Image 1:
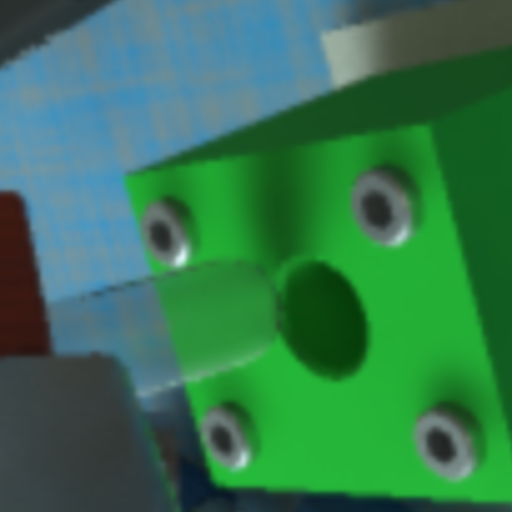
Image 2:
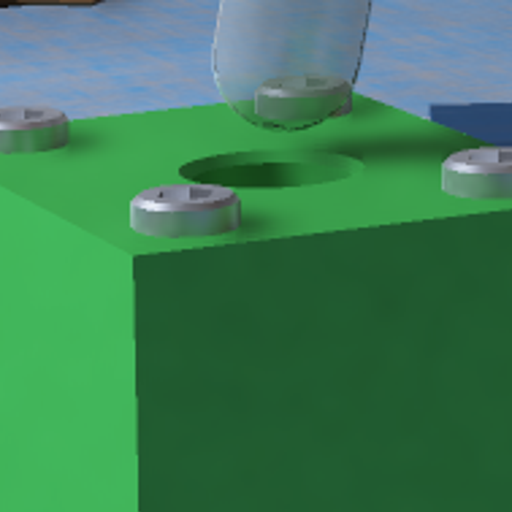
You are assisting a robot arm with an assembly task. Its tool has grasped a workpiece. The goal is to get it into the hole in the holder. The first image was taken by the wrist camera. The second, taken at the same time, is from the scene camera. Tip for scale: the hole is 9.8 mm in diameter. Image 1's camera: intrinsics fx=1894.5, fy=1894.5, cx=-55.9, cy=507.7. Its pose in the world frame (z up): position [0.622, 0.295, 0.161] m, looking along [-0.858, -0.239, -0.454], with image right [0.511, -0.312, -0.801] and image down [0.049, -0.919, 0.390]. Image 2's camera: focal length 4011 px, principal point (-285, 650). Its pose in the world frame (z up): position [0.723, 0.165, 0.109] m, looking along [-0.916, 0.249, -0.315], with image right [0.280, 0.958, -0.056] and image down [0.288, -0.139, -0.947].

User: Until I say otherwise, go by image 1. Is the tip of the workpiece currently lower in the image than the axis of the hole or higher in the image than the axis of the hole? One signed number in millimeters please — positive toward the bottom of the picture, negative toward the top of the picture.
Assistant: -3.3

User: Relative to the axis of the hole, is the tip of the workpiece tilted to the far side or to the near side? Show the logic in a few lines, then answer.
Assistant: If it were straight, the workpiece would be seen about 52° from end-on
It's seen about 43° from end-on
Its tail end leans 52 - 43 = 9° to the near side, so its tip points to the far side
Answer: Far side

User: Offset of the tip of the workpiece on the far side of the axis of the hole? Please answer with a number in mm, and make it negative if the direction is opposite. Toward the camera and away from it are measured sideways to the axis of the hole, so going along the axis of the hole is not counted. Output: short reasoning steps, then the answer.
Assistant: Image 1: tip at (263, 301), hole at (319, 318)
Image 2: tip at (273, 127), hole at (270, 168)
Let g be the gap along the axis, d the offset away from image 1's camera, and s the offset downward in image 1
s ≈ -3.3 mm
In image 1 it looks 3.6 mm out along the axis: 0.77 g + 0.64 d + 0.01 s = 3.6
In image 2 it looks 2.5 mm out along the axis: 0.98 g + 0.16 d - 0.13 s = 2.5
Solving: g = 1.5 mm, d = 3.9 mm
Answer: 3.9

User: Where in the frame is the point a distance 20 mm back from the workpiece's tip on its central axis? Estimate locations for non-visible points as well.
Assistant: (94, 350)

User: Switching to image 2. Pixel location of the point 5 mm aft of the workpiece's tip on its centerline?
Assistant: (287, 48)

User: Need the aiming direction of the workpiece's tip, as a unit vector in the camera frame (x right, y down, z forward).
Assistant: [-0.12, 0.91, 0.39]

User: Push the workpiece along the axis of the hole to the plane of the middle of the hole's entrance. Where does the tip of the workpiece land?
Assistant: (274, 151)

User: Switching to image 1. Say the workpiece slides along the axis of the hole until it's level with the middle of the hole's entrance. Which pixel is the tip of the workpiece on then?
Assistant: (276, 295)
